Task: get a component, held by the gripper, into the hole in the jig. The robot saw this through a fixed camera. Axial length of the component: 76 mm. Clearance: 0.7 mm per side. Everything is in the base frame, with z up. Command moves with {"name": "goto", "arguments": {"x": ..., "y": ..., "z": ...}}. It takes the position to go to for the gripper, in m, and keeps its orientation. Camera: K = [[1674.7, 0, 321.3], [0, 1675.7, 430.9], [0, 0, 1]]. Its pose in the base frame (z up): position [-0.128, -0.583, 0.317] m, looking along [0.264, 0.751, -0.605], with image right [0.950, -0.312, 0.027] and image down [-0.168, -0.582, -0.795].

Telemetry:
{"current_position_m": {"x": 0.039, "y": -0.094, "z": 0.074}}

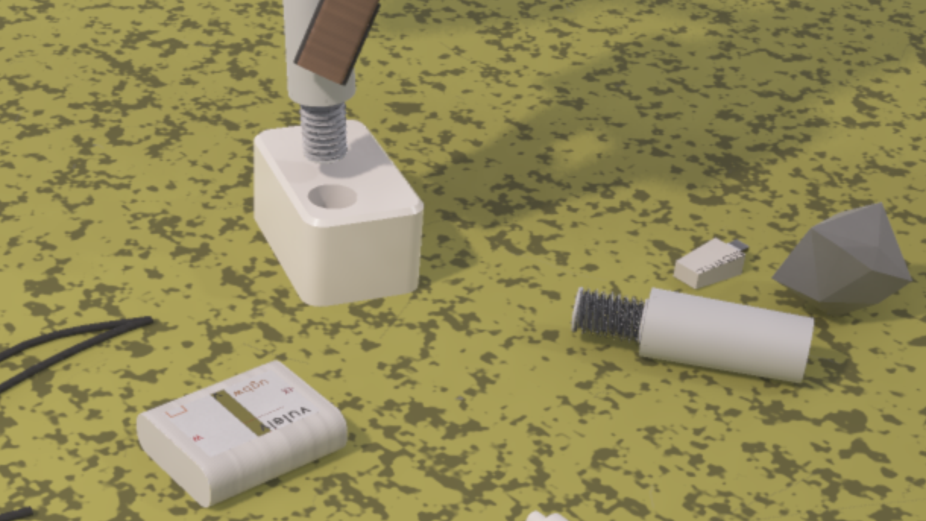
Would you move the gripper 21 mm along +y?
{"name": "goto", "arguments": {"x": 0.039, "y": -0.073, "z": 0.074}}
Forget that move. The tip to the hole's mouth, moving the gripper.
{"name": "goto", "arguments": {"x": 0.037, "y": -0.109, "z": 0.066}}
